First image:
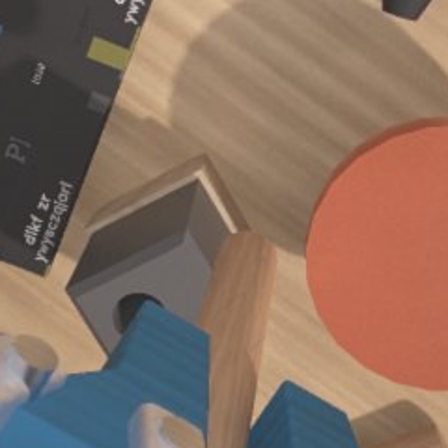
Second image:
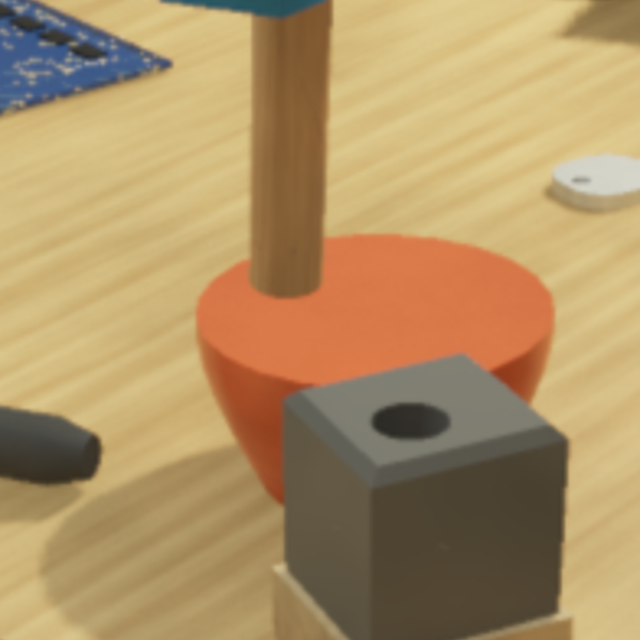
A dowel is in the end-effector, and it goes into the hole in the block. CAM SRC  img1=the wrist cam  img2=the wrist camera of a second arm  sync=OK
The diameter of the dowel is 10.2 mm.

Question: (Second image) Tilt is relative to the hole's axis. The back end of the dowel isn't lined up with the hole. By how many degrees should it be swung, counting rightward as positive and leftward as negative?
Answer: -2°
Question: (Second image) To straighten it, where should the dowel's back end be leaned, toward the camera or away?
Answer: It should be leaned away from the camera.
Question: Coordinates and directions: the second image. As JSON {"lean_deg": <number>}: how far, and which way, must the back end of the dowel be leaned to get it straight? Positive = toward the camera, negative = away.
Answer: {"lean_deg": -5}
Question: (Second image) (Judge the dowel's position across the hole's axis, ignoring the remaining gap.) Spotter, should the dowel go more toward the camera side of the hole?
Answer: Yes
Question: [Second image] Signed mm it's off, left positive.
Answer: 16.5 mm
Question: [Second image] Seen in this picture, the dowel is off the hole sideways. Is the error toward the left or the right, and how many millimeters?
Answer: Toward the left, 16.5 mm
